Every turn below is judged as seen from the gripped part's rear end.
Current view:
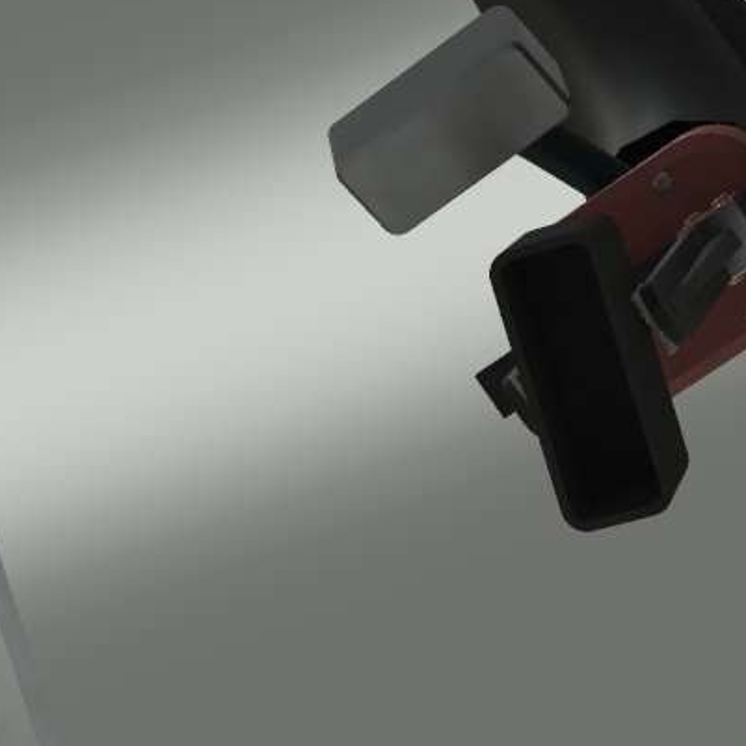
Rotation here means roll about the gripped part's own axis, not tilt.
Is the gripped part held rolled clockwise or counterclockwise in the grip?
counterclockwise
